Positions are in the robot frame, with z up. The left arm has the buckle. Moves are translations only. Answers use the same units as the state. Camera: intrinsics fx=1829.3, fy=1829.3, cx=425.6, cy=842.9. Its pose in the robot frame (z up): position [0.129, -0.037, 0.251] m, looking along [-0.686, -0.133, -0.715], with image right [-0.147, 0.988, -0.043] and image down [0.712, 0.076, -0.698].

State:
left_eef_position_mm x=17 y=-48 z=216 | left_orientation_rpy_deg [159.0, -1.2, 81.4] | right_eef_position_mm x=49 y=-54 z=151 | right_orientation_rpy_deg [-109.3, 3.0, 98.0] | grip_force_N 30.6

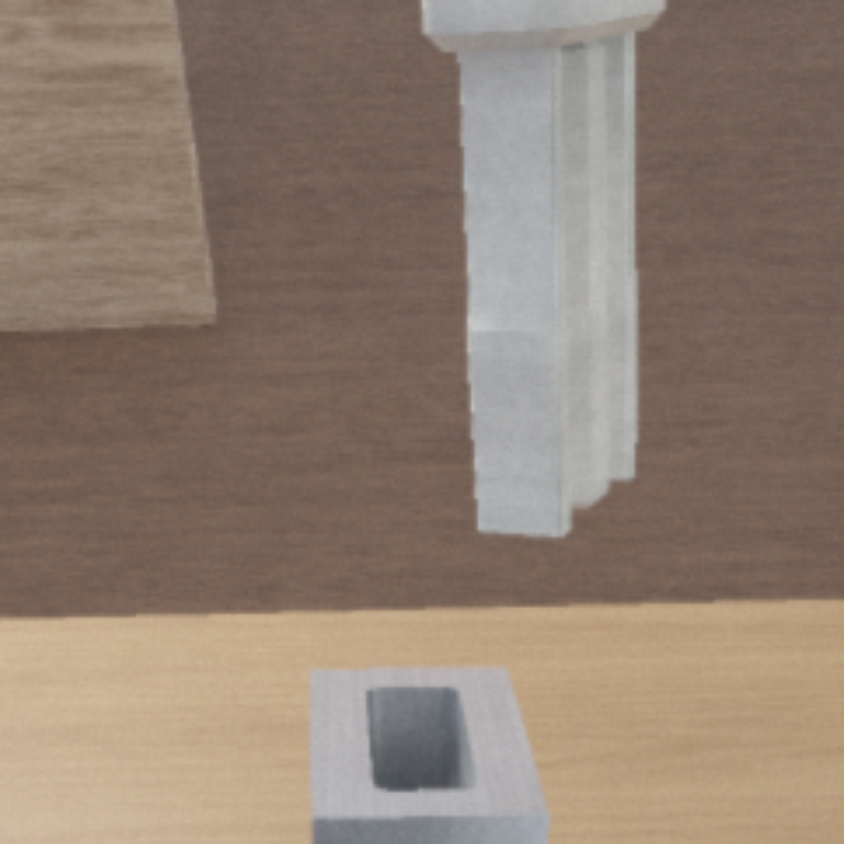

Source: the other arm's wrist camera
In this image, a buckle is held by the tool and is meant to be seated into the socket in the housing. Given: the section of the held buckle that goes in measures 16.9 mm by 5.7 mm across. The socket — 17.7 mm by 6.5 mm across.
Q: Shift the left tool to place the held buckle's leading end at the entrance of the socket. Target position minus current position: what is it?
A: x=14 y=-8 z=-9
